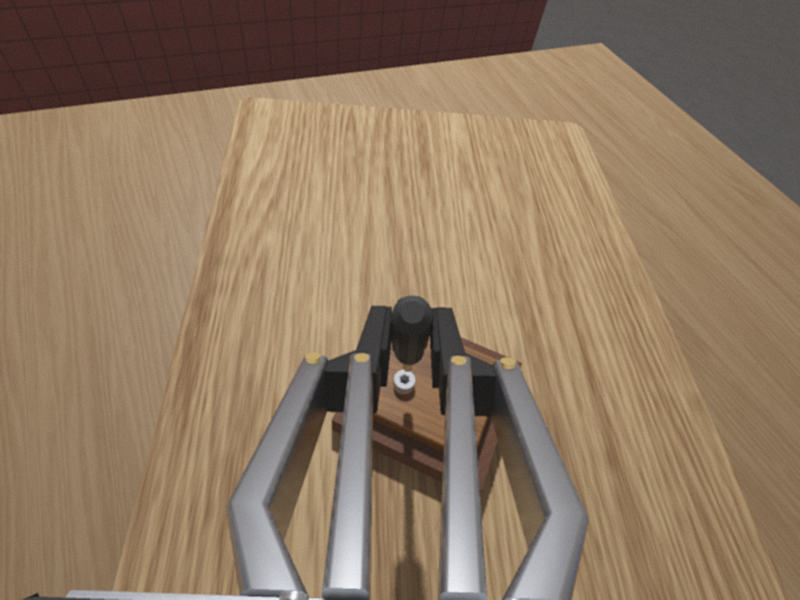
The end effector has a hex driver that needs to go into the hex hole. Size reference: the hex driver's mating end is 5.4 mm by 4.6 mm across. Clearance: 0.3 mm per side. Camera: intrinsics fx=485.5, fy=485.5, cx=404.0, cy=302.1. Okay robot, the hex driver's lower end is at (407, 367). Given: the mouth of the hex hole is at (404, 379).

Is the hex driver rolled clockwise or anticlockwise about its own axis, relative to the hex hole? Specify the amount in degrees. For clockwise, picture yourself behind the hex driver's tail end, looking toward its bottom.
Unclear from this view: somewhere between 2° clockwise and 27° anticlockwise. I'd look again from closer, or from another side.

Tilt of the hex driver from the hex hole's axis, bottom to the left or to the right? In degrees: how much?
Right, 2°

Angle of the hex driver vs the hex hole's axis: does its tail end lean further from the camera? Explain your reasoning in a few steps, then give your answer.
If it were straight, the hex driver would be seen about 29° from end-on
It's seen about 10° from end-on
Its tail end leans 29 - 10 = 19° nearer to the camera, so its bottom points further from the camera
=> No

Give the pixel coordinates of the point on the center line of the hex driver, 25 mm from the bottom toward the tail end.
(408, 359)

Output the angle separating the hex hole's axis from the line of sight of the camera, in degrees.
28°

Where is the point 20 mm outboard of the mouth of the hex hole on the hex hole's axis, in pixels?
(409, 362)

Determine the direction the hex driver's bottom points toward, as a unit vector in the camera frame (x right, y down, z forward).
[-0.01, 0.31, 0.95]

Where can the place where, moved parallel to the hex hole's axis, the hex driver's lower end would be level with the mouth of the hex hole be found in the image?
(404, 380)

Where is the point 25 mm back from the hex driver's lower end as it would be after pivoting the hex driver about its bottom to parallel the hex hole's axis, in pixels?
(413, 344)

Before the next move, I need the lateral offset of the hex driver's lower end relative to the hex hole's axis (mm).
0.9 mm
